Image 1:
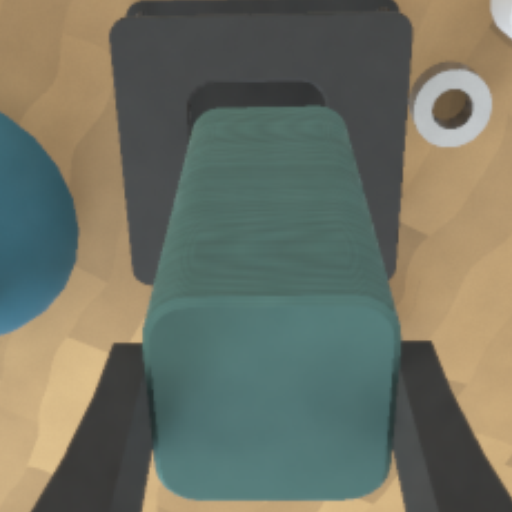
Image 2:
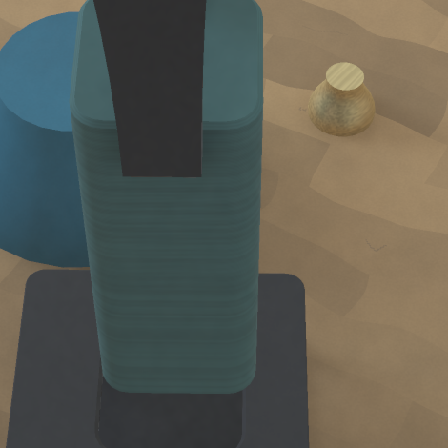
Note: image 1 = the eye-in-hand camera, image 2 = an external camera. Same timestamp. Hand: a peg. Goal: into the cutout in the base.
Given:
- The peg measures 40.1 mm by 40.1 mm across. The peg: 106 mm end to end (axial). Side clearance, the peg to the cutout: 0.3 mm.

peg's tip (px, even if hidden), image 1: x=269, y=181
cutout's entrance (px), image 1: x=258, y=150
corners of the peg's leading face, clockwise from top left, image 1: x=195, y=111, x=342, y=109, x=338, y=245, x=202, y=247
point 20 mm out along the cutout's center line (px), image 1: x=257, y=171
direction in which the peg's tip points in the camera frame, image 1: [0.02, -0.52, 0.85]
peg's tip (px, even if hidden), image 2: x=180, y=330
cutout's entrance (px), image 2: x=171, y=391
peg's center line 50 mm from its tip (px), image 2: x=175, y=216
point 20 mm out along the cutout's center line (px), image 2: x=170, y=353
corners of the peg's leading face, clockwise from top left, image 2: x=114, y=271, x=251, y=272, x=251, y=392, x=105, y=390
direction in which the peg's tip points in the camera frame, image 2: [0.01, 0.64, 0.77]
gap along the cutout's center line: 37.2 mm
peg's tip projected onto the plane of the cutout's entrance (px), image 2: x=182, y=402
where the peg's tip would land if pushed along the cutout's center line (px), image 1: x=270, y=140
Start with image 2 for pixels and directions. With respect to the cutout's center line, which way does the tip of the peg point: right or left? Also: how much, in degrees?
right, 1°
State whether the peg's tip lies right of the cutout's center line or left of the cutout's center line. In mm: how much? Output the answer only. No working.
right, 2.9 mm
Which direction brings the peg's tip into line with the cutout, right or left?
left
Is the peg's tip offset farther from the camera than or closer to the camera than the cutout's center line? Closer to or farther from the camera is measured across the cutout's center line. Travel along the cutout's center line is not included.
closer
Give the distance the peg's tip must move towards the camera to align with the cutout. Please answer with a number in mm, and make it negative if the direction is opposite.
-3.9
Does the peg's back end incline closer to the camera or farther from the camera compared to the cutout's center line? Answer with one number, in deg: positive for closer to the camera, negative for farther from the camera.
1
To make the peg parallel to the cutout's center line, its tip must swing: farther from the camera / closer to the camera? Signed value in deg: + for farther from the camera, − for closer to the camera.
-1
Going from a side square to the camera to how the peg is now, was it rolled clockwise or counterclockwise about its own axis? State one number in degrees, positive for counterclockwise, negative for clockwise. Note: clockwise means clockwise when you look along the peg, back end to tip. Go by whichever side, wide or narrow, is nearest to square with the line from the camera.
-4
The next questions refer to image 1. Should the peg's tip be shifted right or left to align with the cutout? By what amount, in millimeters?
left, 3.6 mm
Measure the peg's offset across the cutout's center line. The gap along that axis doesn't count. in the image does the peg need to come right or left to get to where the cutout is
left
